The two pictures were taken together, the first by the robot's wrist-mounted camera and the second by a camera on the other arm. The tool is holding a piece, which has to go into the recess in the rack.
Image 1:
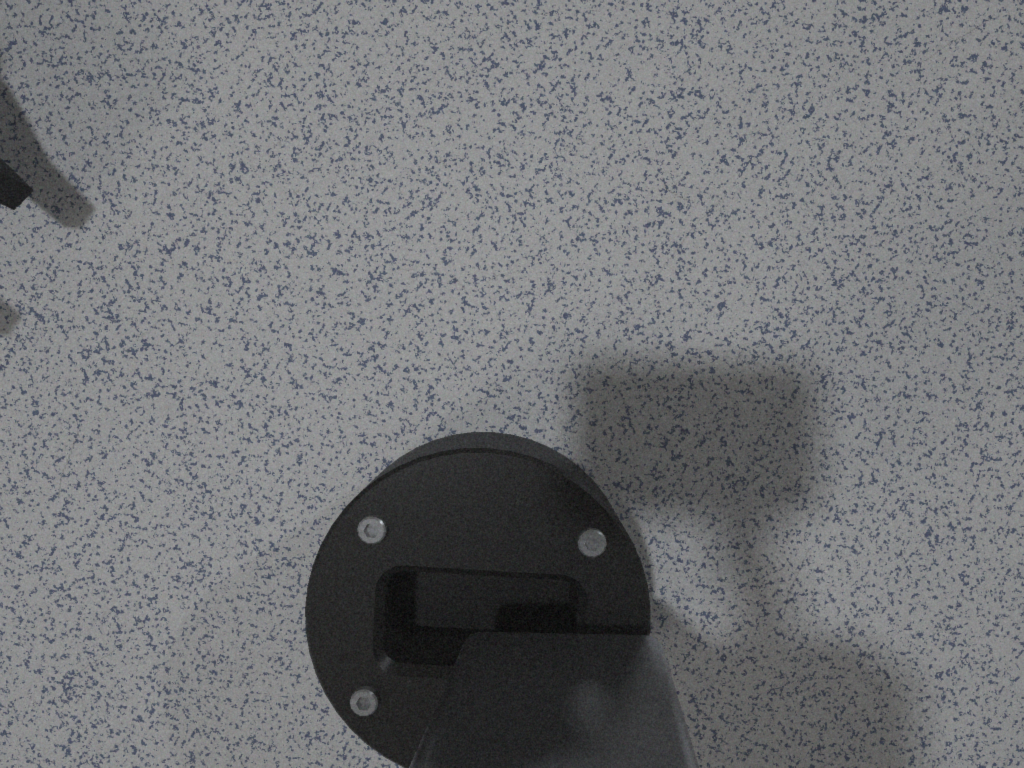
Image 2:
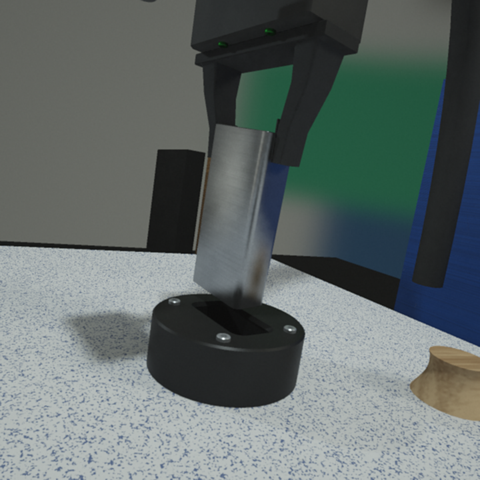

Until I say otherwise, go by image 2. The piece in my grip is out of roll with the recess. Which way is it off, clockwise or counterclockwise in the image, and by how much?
Counterclockwise, by 5°.
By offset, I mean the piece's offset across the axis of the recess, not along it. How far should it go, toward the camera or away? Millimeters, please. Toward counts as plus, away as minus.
+20 mm
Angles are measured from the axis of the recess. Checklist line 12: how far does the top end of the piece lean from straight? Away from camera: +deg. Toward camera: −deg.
-6°
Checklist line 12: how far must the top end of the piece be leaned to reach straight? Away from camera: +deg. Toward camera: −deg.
6°
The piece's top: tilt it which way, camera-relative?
Away from the camera.
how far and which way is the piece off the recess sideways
5 mm left
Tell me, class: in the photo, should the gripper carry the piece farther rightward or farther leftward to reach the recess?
It should carry it farther rightward.
